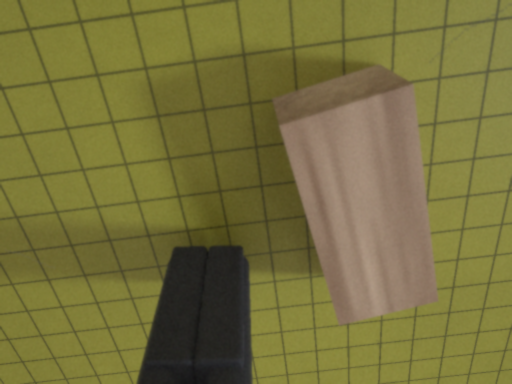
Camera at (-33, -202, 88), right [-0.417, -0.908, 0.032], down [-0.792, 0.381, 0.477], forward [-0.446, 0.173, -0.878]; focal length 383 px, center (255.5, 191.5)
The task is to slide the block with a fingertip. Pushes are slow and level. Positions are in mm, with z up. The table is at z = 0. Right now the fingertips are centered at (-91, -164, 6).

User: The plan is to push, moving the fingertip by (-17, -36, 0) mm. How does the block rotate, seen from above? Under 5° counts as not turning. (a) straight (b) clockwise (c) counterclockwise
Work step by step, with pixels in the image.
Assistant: The push goes from (209, 272) to (355, 271).
In the image, it goes mostly right.
The center of mass is at (358, 203). Projected to the push's height, it's at (354, 196).
The push's line passes below the center of mass.
Pushing right, below the center of mass, turns it counterclockwise.
Answer: c

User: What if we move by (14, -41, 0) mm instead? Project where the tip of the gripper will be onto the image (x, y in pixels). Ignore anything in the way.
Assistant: (337, 170)

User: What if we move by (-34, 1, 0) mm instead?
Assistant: (257, 349)
